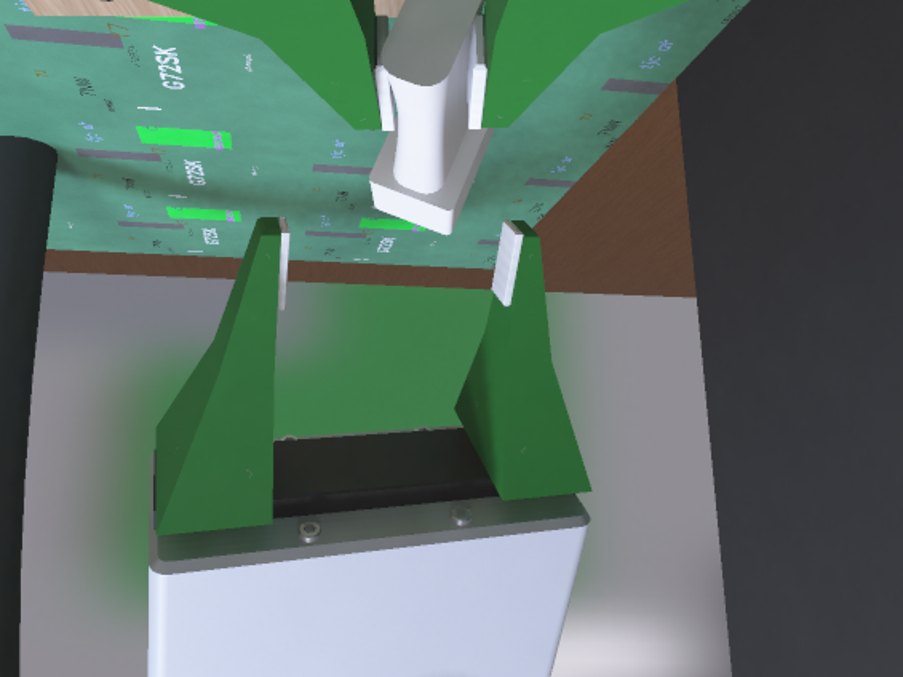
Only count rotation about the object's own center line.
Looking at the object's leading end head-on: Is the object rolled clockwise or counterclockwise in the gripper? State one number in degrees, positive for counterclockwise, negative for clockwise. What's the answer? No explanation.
23

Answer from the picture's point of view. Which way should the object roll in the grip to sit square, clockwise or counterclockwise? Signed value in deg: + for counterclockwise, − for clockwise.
23

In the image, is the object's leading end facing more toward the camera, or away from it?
Away

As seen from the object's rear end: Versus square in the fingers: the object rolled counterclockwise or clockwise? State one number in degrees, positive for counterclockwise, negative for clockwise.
-23

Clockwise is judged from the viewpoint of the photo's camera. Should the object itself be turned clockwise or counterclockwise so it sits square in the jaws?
Counterclockwise
